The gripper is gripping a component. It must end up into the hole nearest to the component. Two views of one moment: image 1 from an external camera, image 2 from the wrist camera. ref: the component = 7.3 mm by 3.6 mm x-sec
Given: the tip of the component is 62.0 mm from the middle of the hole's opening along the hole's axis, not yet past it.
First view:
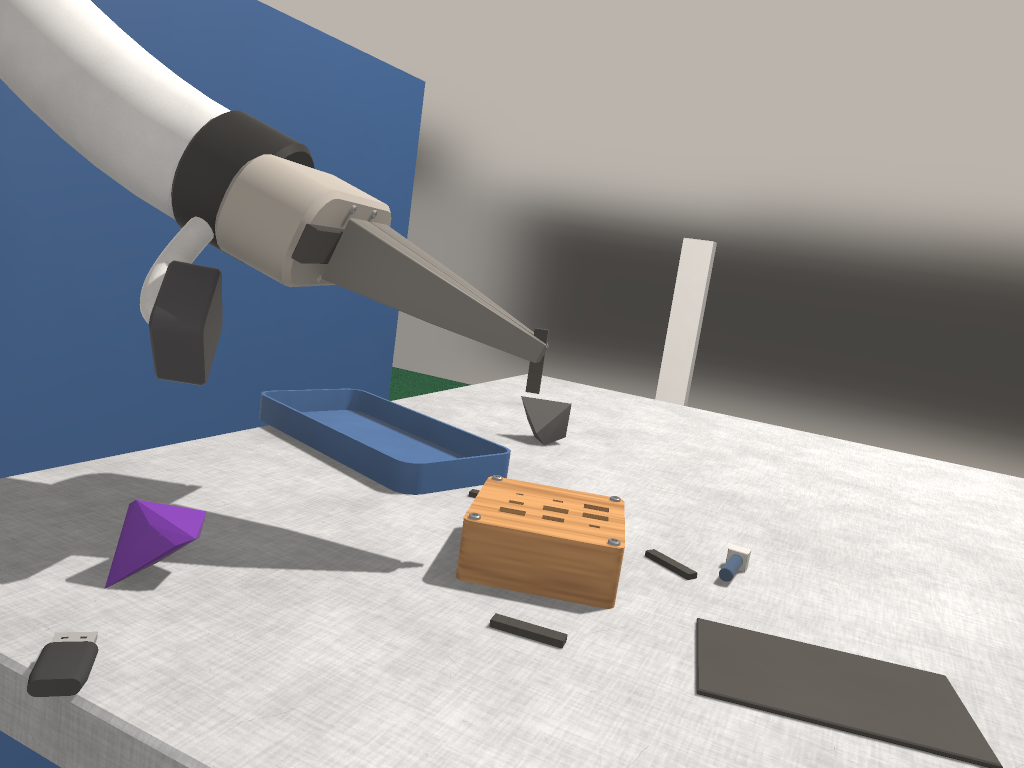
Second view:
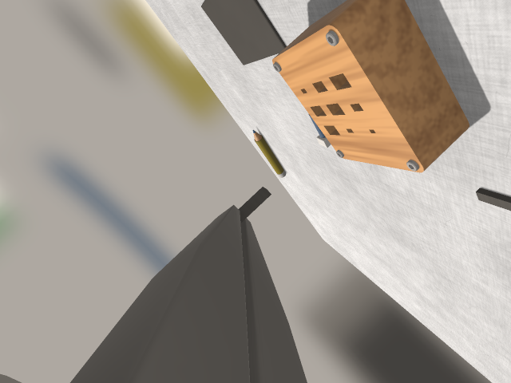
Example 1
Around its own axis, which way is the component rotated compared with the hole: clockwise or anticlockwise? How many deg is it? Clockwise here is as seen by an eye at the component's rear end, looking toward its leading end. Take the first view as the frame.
0 degrees

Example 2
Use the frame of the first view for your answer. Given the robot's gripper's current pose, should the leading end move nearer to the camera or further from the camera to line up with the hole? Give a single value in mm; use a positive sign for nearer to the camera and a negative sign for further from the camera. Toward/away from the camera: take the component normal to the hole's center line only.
0
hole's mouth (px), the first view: (516, 502)
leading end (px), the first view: (532, 392)
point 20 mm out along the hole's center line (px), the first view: (521, 467)
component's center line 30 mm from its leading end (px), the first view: (540, 337)
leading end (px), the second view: (267, 190)
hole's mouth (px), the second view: (356, 107)
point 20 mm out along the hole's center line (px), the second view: (328, 133)
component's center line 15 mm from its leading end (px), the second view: (244, 211)
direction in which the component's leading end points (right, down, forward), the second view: [0.73, -0.68, 0.06]
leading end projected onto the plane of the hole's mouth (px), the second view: (356, 107)
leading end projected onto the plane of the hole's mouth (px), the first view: (516, 502)
